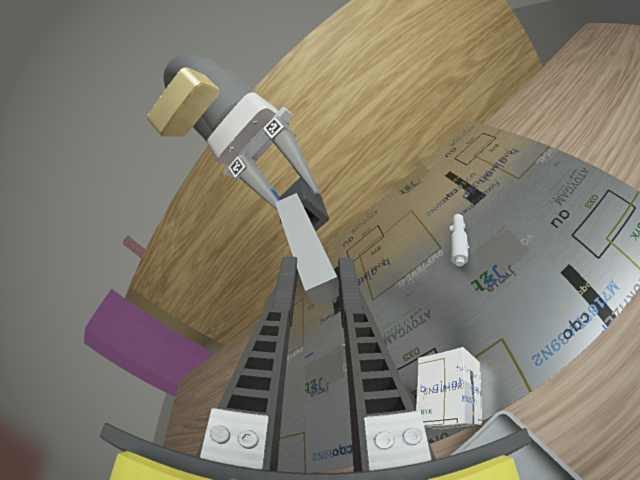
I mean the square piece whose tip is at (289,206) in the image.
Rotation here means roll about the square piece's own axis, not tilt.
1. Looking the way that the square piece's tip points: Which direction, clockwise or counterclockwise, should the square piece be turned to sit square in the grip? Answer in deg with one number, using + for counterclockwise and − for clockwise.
-18
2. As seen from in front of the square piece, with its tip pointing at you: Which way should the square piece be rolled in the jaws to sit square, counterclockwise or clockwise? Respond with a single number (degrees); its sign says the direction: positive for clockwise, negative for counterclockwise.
-18
